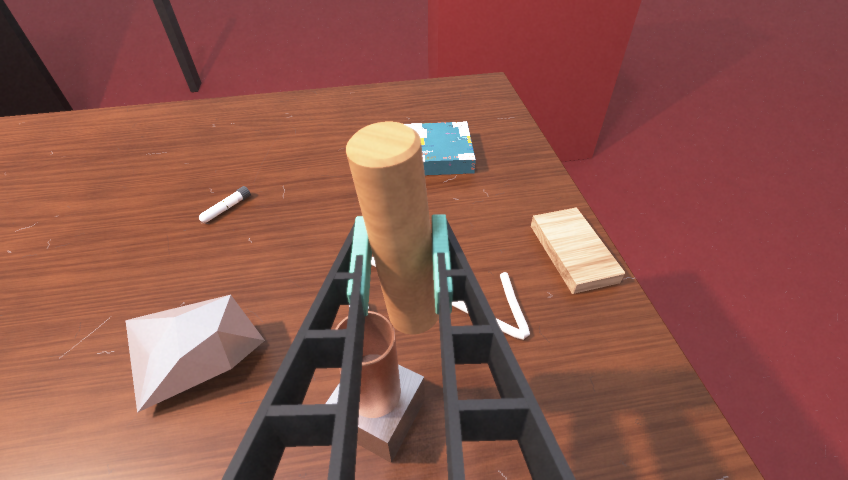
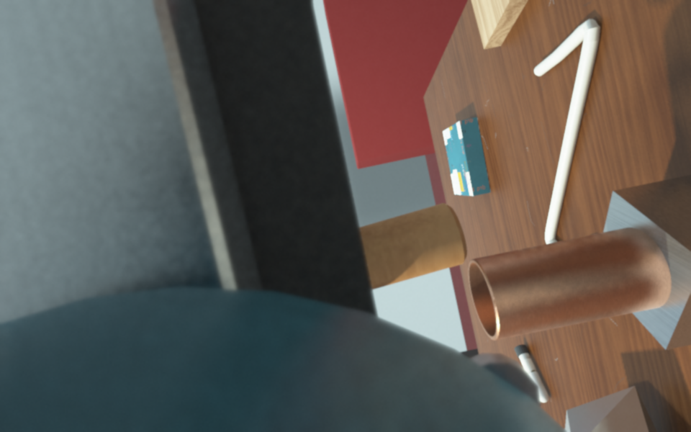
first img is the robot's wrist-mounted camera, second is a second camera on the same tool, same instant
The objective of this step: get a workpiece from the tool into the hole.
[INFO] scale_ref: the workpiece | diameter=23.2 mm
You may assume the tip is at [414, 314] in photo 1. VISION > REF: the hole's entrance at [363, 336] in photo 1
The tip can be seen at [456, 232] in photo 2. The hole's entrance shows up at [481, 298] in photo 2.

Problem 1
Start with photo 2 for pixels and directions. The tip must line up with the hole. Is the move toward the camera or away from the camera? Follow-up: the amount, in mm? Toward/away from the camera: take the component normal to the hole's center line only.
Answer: 3 mm toward
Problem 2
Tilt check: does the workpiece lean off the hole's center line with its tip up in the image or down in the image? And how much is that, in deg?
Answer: 4° up
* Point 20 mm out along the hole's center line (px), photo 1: [358, 310]
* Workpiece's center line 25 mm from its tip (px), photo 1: [408, 280]
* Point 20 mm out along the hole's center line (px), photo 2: [424, 310]
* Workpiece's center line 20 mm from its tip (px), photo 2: [403, 247]
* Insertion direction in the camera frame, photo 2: [0.98, -0.20, -0.02]
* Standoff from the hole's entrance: 2 mm
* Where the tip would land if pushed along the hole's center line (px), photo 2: [462, 230]
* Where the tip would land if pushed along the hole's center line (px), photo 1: [414, 316]
